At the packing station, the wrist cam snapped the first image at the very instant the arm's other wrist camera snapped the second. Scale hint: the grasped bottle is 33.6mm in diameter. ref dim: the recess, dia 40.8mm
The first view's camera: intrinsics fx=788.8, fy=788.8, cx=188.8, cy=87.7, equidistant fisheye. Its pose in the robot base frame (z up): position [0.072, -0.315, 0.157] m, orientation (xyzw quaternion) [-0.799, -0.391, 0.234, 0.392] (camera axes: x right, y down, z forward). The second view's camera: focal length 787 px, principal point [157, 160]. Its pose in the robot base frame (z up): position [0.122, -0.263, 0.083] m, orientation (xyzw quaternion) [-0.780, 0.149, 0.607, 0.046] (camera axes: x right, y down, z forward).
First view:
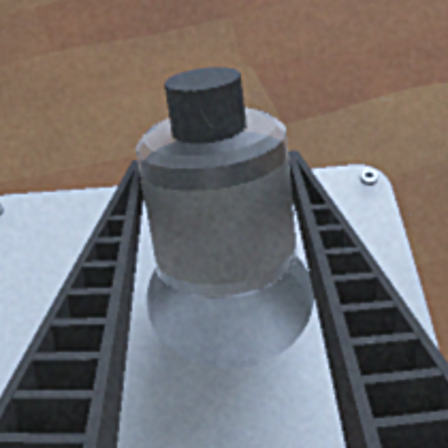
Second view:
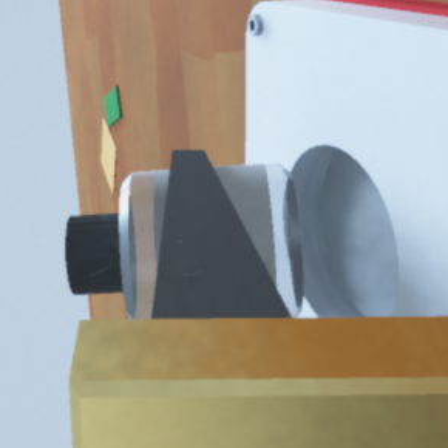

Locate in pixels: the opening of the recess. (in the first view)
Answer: [230, 294]
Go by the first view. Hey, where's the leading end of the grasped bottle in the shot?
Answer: [227, 265]
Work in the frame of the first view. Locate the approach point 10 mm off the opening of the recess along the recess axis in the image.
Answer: [229, 271]
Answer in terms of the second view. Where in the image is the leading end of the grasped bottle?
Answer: [294, 242]
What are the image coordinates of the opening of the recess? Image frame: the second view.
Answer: [334, 241]
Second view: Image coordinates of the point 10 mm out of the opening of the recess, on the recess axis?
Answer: [292, 250]
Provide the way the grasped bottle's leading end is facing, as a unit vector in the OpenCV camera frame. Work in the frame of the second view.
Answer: [1.00, -0.07, -0.07]
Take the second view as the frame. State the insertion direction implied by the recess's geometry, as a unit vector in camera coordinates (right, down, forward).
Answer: [0.92, -0.14, 0.36]
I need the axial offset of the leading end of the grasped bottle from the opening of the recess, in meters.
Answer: 0.0076 m
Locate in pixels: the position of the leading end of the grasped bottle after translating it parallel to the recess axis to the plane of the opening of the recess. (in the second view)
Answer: [324, 236]
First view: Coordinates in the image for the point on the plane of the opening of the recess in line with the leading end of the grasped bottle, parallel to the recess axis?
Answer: [228, 283]
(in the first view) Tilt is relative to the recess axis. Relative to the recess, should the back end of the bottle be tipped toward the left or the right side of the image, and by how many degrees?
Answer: Toward the right side, 5 degrees
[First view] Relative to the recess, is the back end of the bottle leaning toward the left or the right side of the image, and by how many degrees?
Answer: Toward the left side, 5 degrees
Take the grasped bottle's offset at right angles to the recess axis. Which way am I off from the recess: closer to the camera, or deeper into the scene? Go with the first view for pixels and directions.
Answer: Deeper into the scene.
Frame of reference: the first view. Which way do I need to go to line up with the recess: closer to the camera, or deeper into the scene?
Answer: Closer to the camera.
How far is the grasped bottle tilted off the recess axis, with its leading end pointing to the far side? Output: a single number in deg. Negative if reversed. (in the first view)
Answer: -25
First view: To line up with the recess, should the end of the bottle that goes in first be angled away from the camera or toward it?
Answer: away
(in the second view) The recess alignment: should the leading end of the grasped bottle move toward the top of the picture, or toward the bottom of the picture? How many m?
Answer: down, 0.0015 m
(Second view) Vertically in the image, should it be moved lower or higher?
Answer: Lower
